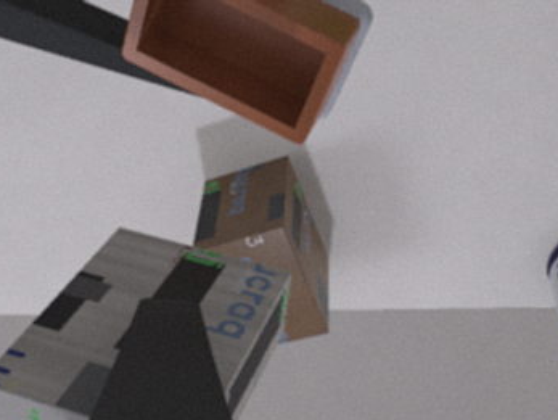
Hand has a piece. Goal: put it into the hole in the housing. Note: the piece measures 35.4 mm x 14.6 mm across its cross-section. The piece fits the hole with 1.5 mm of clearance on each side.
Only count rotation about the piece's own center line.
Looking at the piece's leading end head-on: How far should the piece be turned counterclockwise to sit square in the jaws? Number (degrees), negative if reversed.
5
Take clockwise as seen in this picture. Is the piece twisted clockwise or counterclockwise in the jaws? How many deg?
Counterclockwise, 5°
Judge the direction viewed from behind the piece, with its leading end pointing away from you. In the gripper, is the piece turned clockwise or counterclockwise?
Counterclockwise
